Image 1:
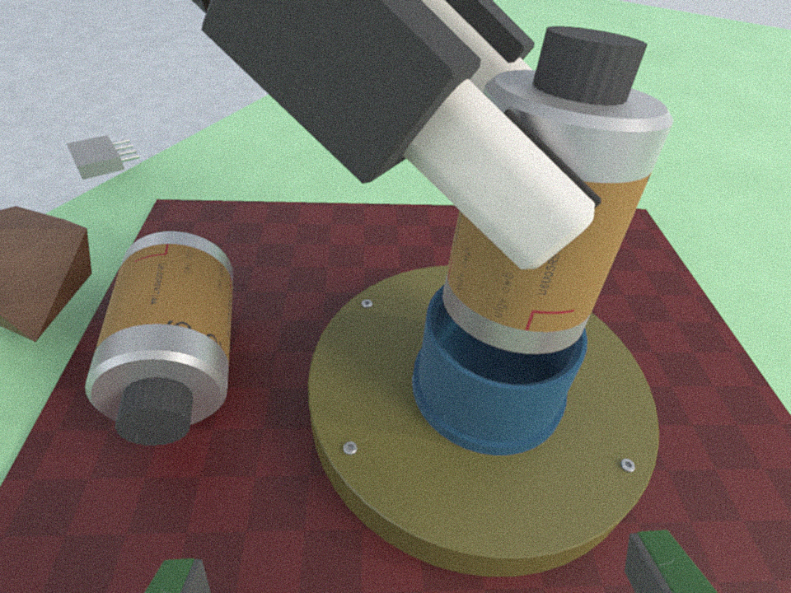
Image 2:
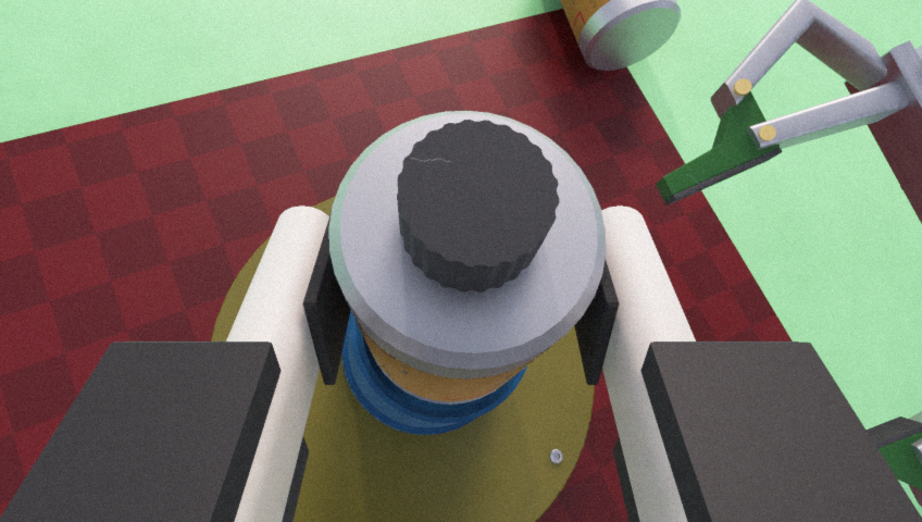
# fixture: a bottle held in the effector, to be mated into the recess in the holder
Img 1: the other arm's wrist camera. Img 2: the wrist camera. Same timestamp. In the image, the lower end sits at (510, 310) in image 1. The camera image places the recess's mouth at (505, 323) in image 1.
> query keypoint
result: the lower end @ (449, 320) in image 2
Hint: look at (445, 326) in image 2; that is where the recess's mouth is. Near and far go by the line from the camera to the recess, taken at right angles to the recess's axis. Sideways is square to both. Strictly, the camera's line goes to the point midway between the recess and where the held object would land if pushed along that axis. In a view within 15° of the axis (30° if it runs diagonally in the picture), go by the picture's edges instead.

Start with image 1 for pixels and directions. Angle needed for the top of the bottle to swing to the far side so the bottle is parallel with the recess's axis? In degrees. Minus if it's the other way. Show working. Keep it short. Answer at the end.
Lower end at (510, 310)
50 mm back along its center line: (558, 158)
If it were straight, that would be at (553, 168)
The difference has a component of 13.2 px to the far side
At about 1.88 px/mm, that's 13.2 / 1.88 = 7.0 mm
Its top leans asin(7.0 / 50) = 8° that way, so its lower end points to the near side
Final answer: -8
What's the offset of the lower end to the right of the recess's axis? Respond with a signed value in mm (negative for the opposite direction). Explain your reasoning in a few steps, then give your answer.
Lower end at (510, 310), recess at (505, 323)
Gap along the axis ≈ 6.4 mm
Pushed straight in, it lands at (506, 323)
Its miss has a component of 1.0 px right
Scale that way ≈ 3.14 px/mm
Offset = 1.0 / 3.14 = 0.3 mm
Final answer: +0.3
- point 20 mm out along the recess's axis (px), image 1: (519, 278)
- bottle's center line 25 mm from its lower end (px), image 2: (454, 295)
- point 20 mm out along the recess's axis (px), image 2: (459, 309)
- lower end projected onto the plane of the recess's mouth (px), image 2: (444, 325)
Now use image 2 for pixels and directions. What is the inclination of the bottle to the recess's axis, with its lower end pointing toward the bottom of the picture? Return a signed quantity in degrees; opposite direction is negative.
0
